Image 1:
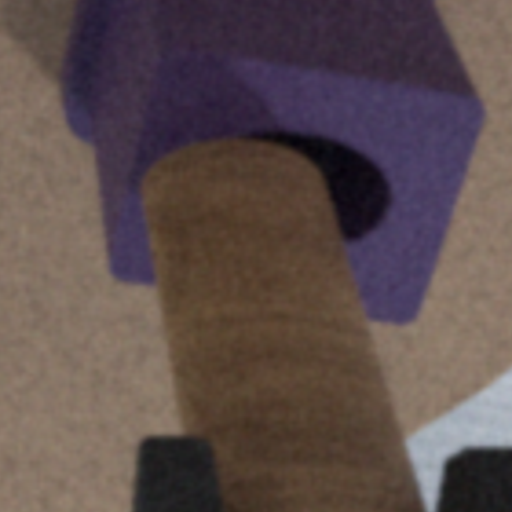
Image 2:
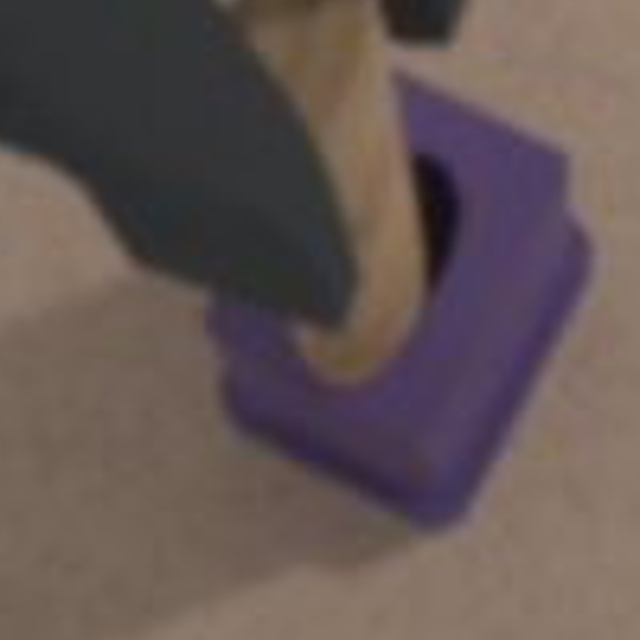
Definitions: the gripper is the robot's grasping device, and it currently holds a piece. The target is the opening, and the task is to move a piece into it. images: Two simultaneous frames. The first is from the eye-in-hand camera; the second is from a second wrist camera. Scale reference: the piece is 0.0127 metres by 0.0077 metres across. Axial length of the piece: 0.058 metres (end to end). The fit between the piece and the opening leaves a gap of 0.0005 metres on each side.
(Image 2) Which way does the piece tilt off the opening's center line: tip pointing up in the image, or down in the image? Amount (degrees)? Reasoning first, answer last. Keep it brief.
Tip at (362, 297)
50 mm back along its center line: (302, 93)
If it were straight, that would be at (300, 94)
The difference has a component of 0.6 px up in the image
At about 18.93 px/mm, that's 0.6 / 18.93 = 0.0 mm
Its back end leans asin(0.0 / 50) = 0° that way
Answer: 0°
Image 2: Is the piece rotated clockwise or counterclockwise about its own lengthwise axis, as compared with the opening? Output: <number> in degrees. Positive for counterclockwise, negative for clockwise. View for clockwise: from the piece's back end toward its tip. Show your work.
Across its tip, its midline runs from (318, 281) to (407, 313)
Matched to the opening, that would run from (320, 276) to (404, 318)
So it's rolled about 8° counterclockwise
Answer: +8
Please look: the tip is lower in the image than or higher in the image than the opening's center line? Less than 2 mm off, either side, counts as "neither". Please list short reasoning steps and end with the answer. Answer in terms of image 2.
Tip at (362, 297), opening at (387, 241)
Gap along the axis ≈ 0.2 mm
Pushed straight in, it lands at (362, 297)
Its miss has a component of 55.9 px down in the image
Scale that way ≈ 14.28 px/mm
Offset = 55.9 / 14.28 = 3.9 mm
Answer: Lower
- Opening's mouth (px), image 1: (293, 192)
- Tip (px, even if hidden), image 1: (232, 187)
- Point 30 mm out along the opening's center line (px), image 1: (358, 417)
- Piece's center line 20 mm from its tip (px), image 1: (266, 329)
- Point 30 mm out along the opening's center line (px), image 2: (359, 125)
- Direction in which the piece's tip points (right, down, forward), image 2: [0.01, 0.27, 0.96]
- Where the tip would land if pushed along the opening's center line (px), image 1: (232, 186)
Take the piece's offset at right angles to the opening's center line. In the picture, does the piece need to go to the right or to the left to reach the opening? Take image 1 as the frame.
It needs to go to the right.
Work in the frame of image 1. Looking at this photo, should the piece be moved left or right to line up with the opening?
It should be moved right.
